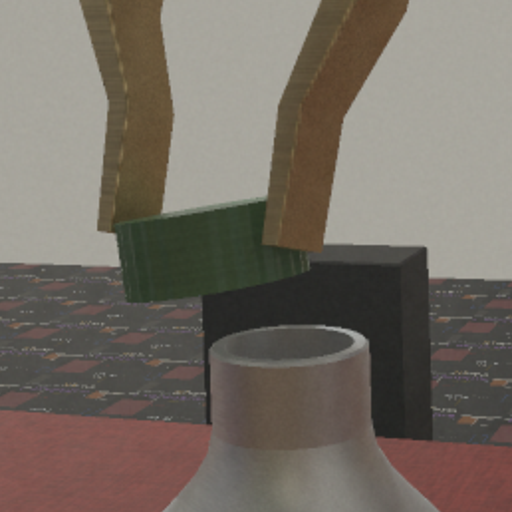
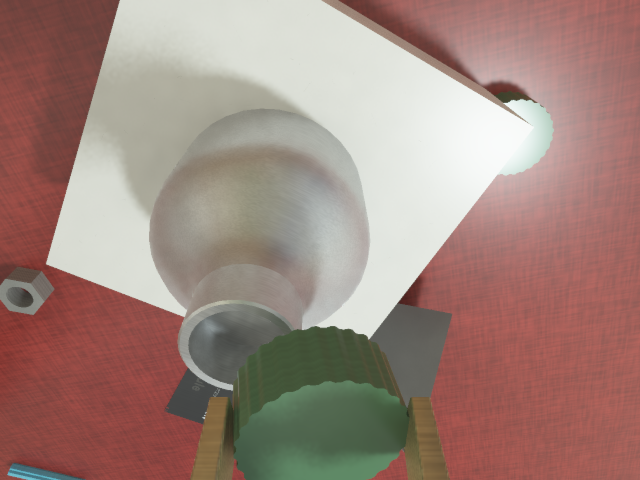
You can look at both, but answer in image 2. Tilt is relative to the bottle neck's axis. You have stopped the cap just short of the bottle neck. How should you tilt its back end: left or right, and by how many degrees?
Left, 10°
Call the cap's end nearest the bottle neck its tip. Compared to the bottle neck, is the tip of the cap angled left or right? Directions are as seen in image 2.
Left.
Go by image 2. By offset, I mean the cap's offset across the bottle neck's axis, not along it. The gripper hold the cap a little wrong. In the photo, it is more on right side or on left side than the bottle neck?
Right side
